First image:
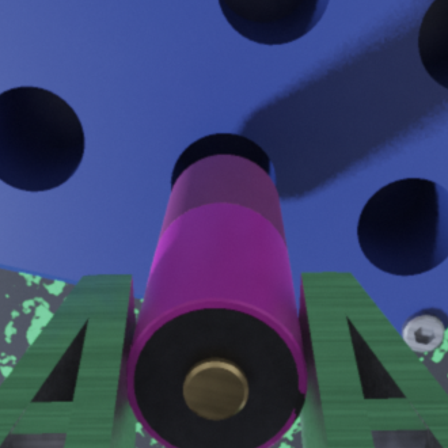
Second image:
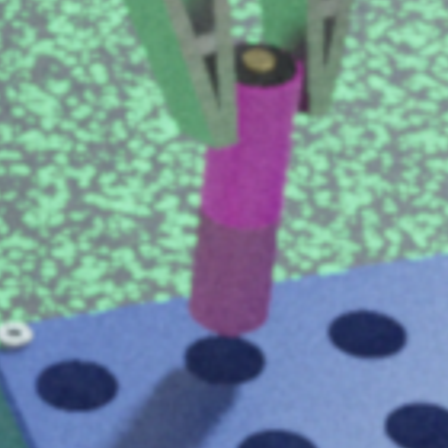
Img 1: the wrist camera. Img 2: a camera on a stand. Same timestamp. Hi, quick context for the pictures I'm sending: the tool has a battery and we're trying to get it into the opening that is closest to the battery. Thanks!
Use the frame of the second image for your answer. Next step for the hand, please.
Swing the battery's tail end 2.4 degrees left, pivoting on its leading end. Then guide it straight in.
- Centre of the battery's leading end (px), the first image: (224, 208)
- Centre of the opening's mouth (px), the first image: (223, 184)
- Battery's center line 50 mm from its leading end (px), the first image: (216, 385)
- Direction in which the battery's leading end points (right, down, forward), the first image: [0.03, -0.35, 0.94]
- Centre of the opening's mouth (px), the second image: (224, 359)
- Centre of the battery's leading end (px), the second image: (228, 310)
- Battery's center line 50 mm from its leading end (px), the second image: (258, 64)
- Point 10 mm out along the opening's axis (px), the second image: (227, 314)
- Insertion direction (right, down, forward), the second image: [-0.08, 0.71, 0.70]
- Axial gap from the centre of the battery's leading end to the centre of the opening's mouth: 0.0107 m
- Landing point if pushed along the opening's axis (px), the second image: (224, 359)
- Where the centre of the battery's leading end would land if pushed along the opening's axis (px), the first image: (223, 184)
